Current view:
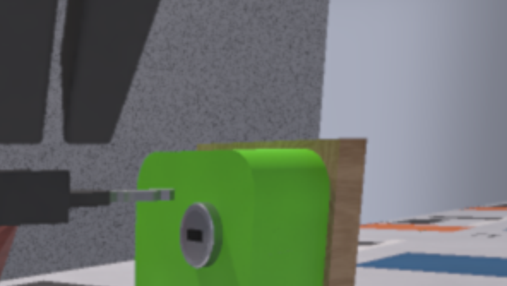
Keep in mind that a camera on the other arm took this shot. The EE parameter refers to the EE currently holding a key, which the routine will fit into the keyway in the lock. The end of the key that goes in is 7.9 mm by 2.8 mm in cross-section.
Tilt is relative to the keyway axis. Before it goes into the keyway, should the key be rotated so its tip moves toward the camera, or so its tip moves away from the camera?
It should be rotated so its tip moves away from the camera.
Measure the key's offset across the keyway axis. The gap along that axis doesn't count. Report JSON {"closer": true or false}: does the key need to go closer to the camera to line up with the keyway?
{"closer": true}
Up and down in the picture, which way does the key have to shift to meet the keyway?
Down
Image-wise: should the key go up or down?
Down
